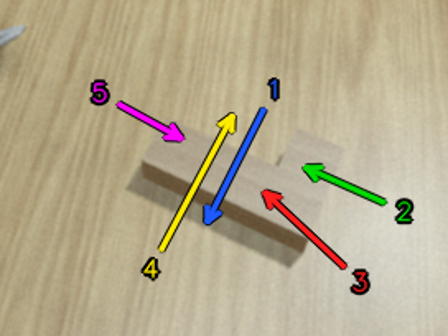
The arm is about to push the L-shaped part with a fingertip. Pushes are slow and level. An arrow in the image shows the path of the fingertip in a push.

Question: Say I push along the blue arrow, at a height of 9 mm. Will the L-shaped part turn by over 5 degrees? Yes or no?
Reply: Yes
